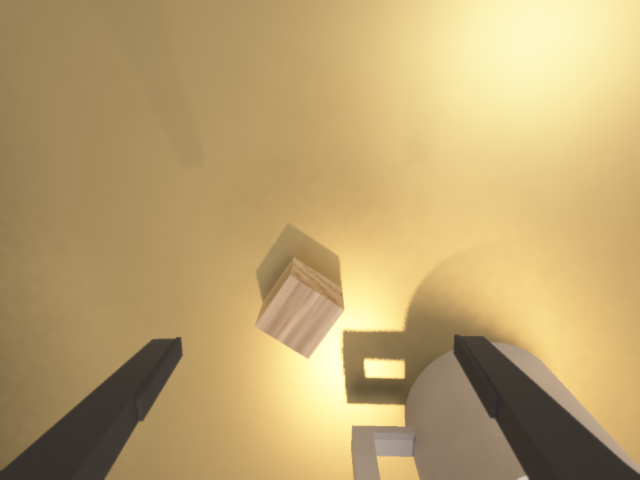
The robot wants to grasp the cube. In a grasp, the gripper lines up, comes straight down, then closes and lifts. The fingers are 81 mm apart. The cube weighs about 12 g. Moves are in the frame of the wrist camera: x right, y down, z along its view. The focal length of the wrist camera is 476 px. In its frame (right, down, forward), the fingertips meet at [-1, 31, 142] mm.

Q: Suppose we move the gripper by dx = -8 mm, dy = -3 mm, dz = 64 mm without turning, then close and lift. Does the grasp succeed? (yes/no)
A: yes

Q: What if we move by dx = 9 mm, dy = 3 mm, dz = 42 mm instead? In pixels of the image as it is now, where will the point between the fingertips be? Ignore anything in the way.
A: [341, 327]

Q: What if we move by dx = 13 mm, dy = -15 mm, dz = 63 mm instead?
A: [349, 278]
